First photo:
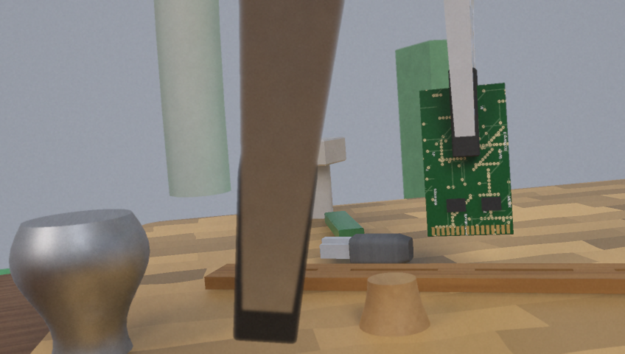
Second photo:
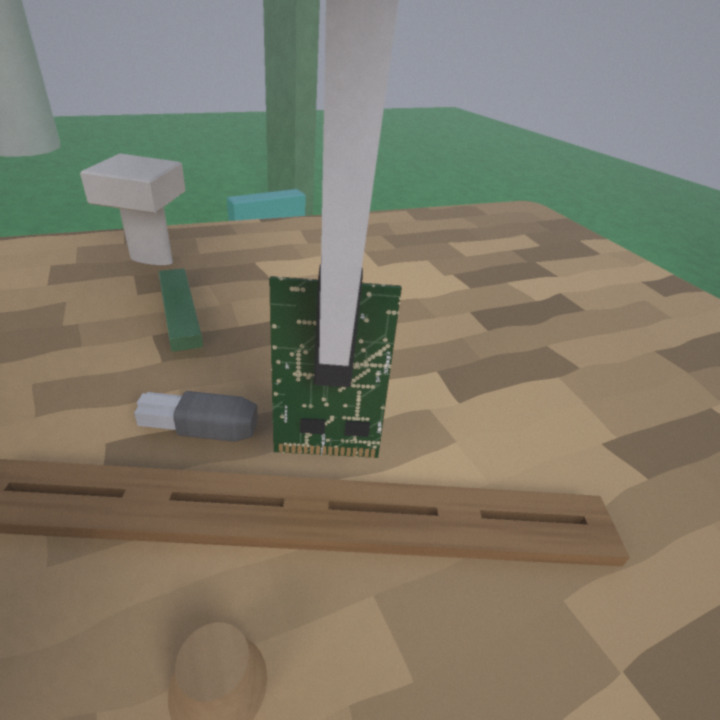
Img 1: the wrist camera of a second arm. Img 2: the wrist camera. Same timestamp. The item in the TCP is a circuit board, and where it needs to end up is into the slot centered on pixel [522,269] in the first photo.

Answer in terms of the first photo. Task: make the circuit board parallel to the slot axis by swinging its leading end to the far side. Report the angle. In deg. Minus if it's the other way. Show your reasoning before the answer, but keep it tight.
If it were straight, the circuit board would be seen about 79° from end-on
It's seen about 84° from end-on
Its top leans 84 - 79 = 5° to the far side, so its leading end points to the near side
Answer: +5
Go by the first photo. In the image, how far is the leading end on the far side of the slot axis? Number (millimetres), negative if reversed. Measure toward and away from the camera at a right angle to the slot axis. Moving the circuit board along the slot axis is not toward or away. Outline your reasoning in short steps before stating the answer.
The first photo: leading end at (470, 235), slot at (522, 269)
The second photo: leading end at (326, 453), slot at (383, 508)
Let g be the gap along the axis, d the offset away from the first photo's camera, and s the offset to the right in the first photo
s ≈ -19.8 mm
In the first photo it looks 14.0 mm out along the axis: 0.97 g + 0.25 d + 0.01 s = 14.0
In the second photo it looks 12.5 mm out along the axis: 0.58 g + 0.79 d + 0.19 s = 12.5
Solving: g = 11.5 mm, d = 12.1 mm
Answer: +12.1
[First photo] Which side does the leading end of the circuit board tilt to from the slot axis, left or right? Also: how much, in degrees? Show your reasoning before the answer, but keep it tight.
Leading end at (470, 235)
30 mm back along its center line: (465, 162)
If it were straight, that would be at (466, 163)
The difference has a component of 0.9 px left
At about 2.51 px/mm, that's 0.9 / 2.51 = 0.4 mm
Its top leans asin(0.4 / 30) = 1° that way, so its leading end points right
Answer: Right, 1°
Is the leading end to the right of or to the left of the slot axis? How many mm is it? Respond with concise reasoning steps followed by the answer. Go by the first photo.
Leading end at (470, 235), slot at (522, 269)
Gap along the axis ≈ 11.5 mm
Pushed straight in, it lands at (471, 262)
Its miss has a component of 51.2 px left
Scale that way ≈ 2.59 px/mm
Offset = 51.2 / 2.59 = 19.8 mm
Answer: Left, 19.8 mm
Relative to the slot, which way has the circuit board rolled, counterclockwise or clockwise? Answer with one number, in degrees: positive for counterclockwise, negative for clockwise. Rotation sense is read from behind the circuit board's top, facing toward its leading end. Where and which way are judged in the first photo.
0
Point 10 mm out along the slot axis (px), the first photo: (521, 244)
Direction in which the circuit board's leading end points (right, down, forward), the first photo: [0.06, 1.00, 0.01]
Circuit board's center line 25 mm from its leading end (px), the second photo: (329, 393)
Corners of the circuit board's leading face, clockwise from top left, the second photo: (274, 449), (378, 454), (378, 458), (273, 452)
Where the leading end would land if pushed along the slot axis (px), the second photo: (324, 475)
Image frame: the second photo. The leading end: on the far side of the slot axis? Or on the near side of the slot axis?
Far side
